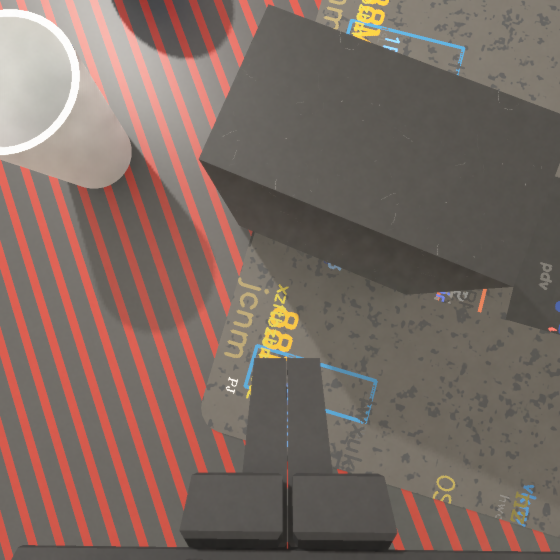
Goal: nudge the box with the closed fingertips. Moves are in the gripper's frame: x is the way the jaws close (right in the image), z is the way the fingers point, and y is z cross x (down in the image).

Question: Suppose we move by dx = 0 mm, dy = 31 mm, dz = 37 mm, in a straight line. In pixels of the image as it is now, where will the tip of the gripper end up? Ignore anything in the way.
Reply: (286, 354)

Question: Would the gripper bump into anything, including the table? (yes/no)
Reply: no

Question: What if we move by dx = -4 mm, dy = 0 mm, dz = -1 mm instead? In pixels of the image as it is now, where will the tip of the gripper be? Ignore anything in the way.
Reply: (276, 377)

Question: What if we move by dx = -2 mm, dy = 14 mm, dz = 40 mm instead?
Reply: (283, 326)

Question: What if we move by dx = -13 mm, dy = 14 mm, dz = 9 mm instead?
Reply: (255, 379)

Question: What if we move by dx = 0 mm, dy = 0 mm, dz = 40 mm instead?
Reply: (286, 305)
